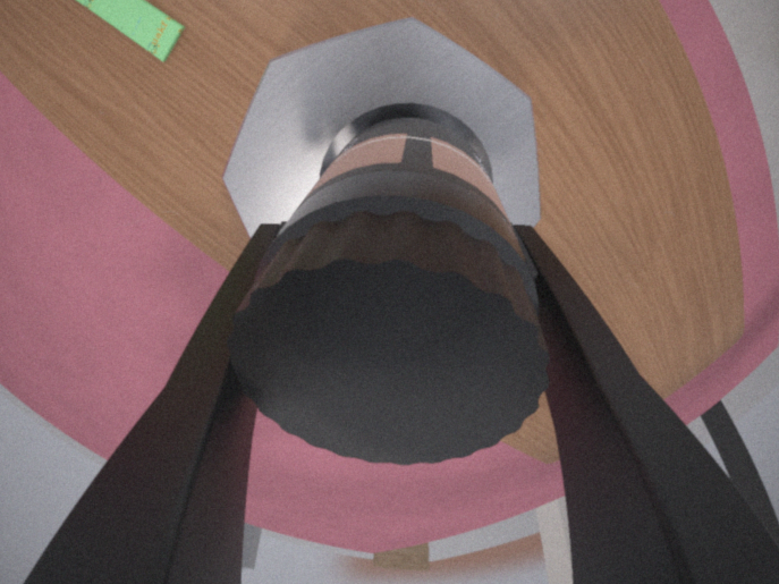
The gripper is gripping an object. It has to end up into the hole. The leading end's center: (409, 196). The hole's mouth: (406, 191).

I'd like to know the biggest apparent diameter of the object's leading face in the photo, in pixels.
146
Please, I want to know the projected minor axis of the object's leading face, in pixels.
134
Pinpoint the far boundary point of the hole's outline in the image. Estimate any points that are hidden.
(417, 263)
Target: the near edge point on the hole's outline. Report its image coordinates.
(392, 104)
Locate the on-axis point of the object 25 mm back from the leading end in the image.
(404, 233)
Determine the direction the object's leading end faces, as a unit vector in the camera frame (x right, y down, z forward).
[0.14, -0.53, 0.83]
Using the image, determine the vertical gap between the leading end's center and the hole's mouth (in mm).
8.5
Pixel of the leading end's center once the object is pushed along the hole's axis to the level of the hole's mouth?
(407, 186)
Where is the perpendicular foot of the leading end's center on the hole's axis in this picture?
(408, 201)
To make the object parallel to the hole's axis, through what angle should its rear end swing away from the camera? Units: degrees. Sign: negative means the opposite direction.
1
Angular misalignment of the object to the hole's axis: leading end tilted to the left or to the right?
Right
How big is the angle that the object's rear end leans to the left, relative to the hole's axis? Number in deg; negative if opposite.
6
